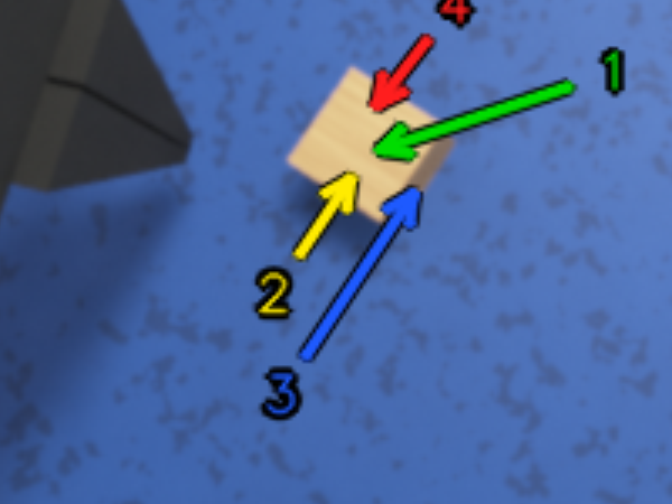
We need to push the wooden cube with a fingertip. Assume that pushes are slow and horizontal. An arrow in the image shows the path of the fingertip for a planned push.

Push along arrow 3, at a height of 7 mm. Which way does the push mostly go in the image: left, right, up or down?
up

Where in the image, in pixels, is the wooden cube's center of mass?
(375, 151)

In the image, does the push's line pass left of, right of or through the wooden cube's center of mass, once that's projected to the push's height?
Right of it

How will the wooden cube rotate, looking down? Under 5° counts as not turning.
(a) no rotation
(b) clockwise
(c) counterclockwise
c
